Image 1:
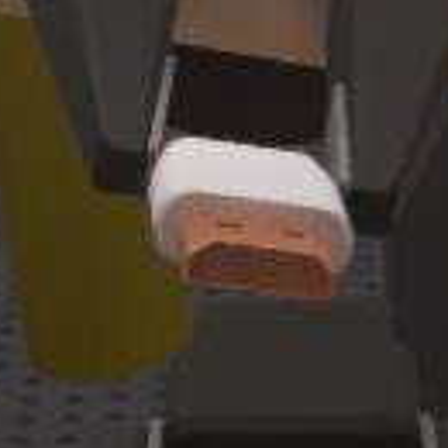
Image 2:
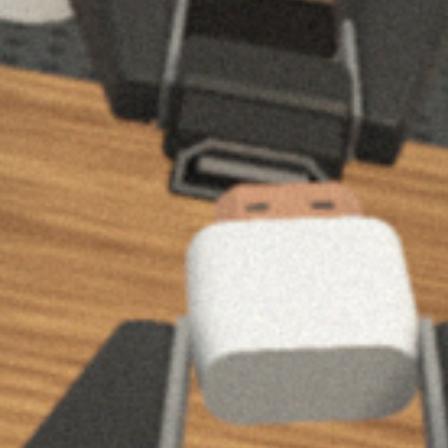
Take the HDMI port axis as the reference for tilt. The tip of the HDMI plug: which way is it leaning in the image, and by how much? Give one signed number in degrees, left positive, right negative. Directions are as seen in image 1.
-6°
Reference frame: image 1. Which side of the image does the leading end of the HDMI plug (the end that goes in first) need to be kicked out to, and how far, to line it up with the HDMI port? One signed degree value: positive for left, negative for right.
6°
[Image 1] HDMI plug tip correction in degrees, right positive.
-6
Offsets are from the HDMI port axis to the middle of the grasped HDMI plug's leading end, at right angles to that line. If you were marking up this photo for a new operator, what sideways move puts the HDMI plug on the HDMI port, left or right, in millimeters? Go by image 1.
Right, 3.3 mm
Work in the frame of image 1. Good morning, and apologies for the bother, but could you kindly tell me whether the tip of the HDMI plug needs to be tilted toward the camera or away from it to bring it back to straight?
Away
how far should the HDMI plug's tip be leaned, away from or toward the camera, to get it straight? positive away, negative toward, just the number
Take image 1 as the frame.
+5°
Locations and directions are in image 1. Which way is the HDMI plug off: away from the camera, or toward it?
toward
